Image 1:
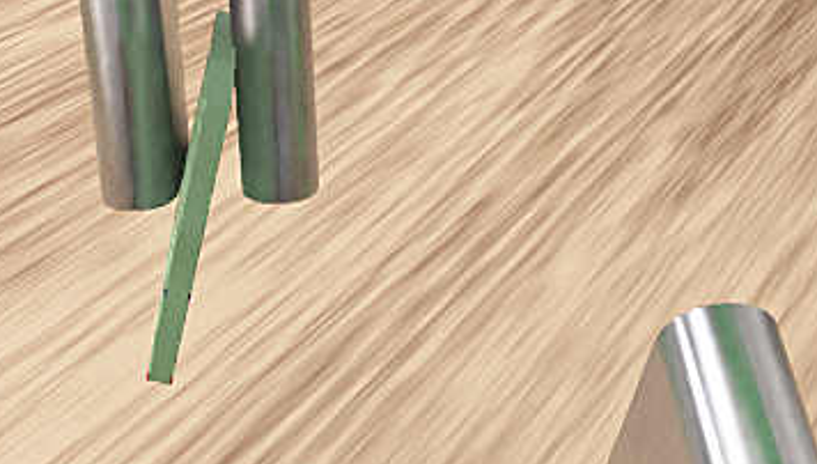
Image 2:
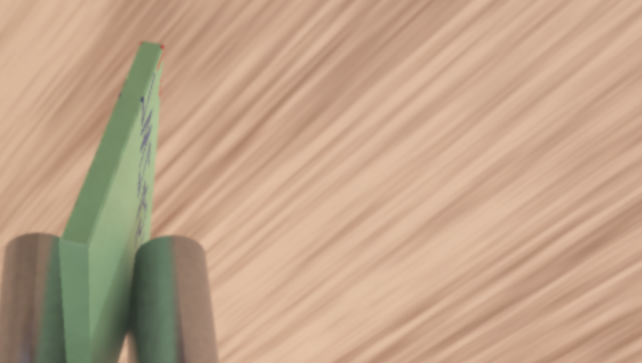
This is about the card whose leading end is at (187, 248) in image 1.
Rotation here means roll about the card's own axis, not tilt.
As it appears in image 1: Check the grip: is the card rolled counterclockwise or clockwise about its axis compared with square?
clockwise
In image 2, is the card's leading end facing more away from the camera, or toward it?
toward
